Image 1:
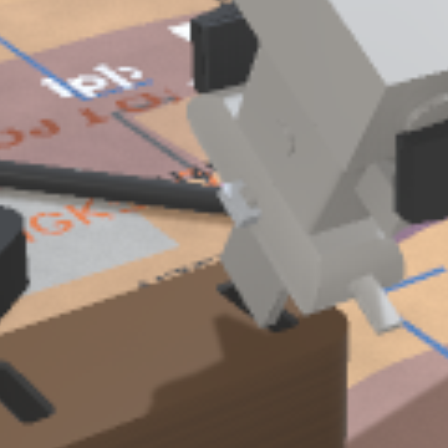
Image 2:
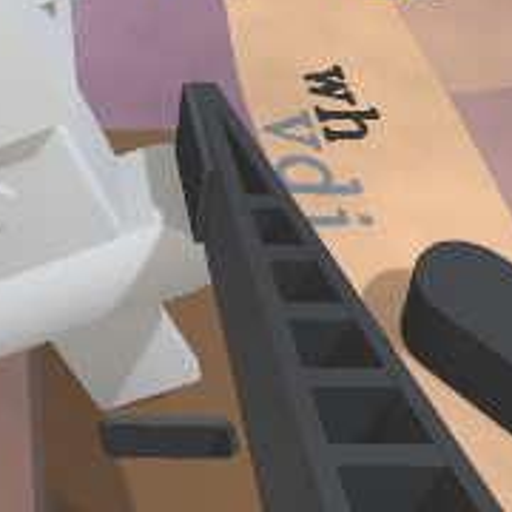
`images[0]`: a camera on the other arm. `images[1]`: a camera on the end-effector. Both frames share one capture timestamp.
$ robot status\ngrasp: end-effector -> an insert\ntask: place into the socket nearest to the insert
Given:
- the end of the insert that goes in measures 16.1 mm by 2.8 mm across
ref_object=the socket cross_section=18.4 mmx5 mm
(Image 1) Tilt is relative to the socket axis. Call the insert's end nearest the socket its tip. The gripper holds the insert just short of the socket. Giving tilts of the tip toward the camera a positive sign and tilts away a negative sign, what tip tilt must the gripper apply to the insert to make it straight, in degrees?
+25°

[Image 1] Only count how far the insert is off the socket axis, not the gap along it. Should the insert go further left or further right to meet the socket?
right

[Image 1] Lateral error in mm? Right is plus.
-1.9 mm

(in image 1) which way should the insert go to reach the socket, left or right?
right

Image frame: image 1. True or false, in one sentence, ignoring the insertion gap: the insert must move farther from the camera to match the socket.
True, it must move farther from the camera.

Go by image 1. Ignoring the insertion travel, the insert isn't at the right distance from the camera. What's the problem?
It's too close to the camera.

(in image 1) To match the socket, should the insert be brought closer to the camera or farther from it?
Farther

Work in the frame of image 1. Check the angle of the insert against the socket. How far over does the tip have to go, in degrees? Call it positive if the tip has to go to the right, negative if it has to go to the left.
+15°
